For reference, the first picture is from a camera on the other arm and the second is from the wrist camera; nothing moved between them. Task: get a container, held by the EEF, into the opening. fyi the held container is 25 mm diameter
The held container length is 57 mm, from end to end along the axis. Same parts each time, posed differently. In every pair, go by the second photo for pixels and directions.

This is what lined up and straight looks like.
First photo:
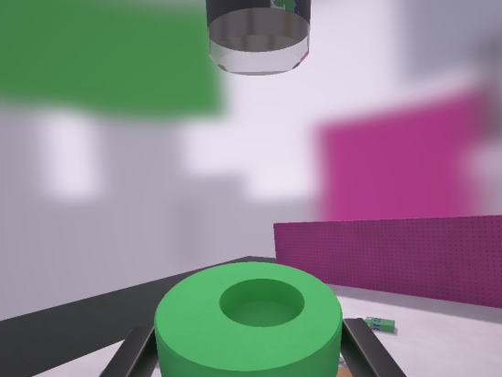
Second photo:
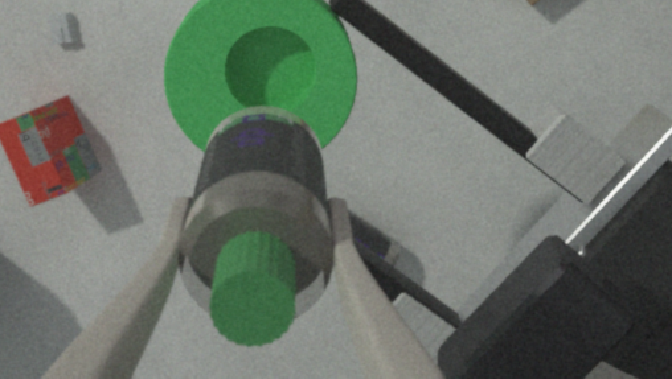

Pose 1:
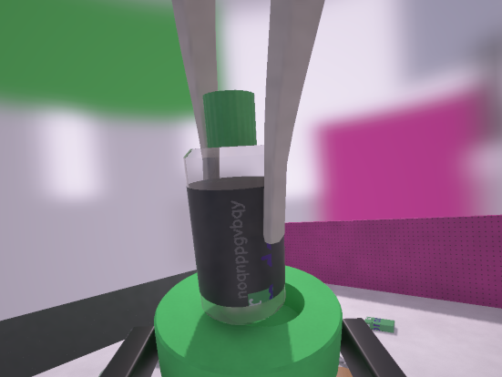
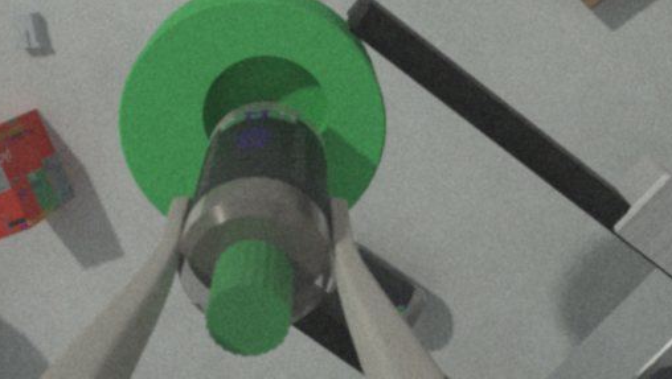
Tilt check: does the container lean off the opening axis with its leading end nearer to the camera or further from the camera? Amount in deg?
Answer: 2° nearer

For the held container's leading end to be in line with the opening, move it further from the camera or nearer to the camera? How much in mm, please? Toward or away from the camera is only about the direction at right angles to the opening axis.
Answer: 7.3 mm nearer
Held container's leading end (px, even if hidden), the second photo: x=267, y=152
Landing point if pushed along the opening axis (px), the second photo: x=267, y=148
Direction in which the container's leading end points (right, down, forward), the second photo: [-0.01, -0.32, 0.95]

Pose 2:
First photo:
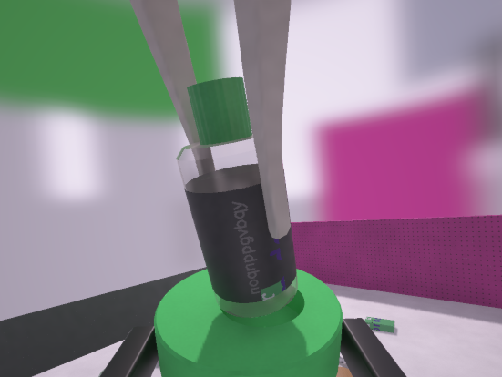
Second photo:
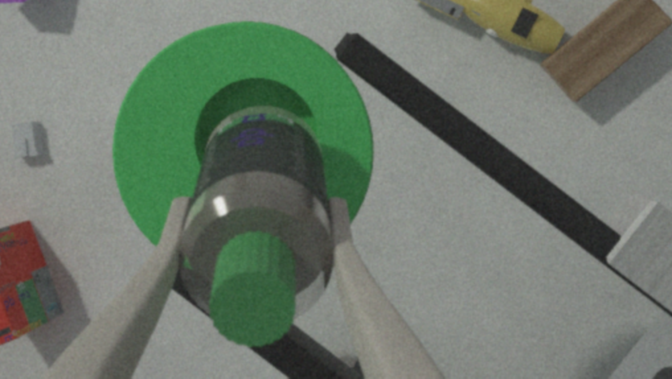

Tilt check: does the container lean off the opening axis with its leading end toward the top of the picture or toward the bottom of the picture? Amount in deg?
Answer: 12° up

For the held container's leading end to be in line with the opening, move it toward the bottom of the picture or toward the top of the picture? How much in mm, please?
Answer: 3.3 mm up
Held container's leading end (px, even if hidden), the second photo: x=264, y=158
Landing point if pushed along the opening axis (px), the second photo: x=264, y=154
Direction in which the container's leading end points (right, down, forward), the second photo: [-0.03, -0.27, 0.96]

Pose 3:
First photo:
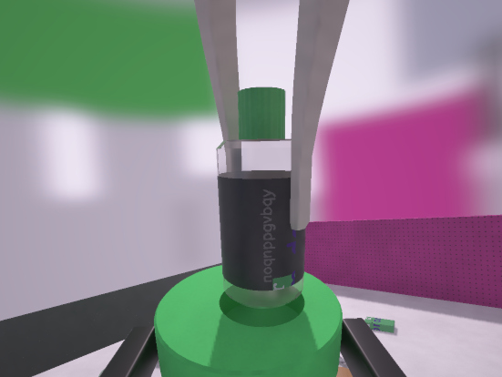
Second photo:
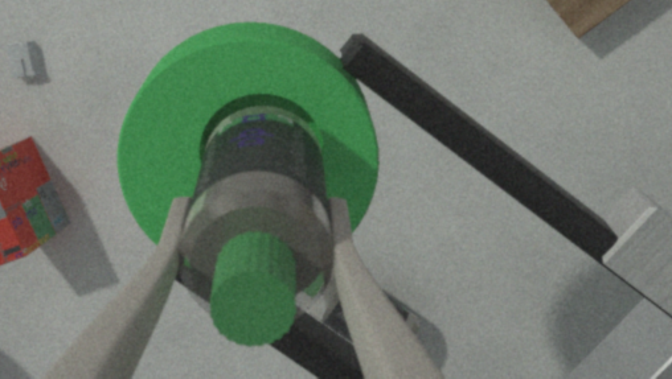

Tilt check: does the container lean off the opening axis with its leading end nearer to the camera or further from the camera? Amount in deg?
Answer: 0°

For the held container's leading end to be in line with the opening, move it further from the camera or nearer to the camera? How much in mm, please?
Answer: 0.2 mm further
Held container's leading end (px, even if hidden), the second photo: x=263, y=158
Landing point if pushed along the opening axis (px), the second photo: x=264, y=151
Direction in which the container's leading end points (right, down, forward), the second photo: [-0.04, -0.26, 0.96]

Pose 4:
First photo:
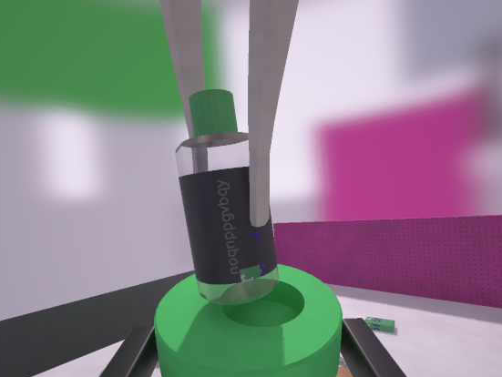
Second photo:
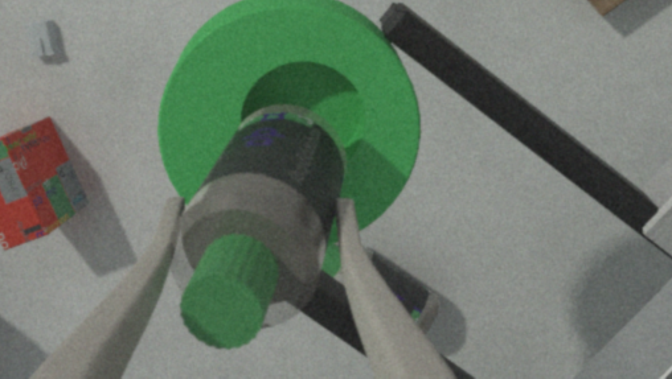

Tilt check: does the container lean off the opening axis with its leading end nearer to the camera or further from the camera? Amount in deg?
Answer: 0°

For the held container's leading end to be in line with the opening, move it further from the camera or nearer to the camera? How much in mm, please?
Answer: 6.2 mm nearer
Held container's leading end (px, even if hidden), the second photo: x=289, y=156
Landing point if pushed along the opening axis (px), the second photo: x=289, y=148
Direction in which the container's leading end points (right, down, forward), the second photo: [0.14, -0.28, 0.95]

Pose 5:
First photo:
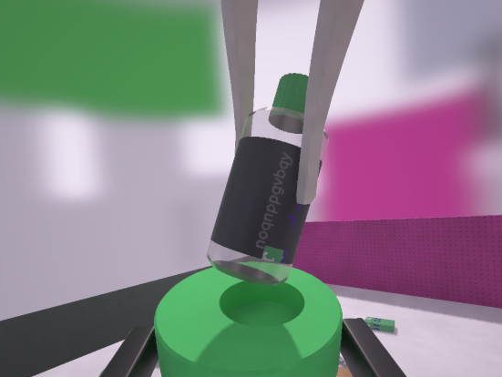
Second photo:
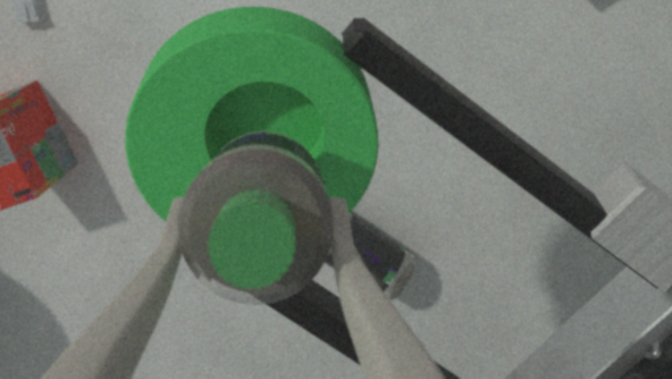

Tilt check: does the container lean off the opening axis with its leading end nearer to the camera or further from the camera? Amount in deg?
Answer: 23° further

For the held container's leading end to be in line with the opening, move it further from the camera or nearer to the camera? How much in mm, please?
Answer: 6.3 mm nearer
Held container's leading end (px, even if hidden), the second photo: x=264, y=188
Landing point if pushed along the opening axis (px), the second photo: x=266, y=161
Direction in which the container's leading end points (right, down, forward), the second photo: [-0.03, 0.02, 1.00]
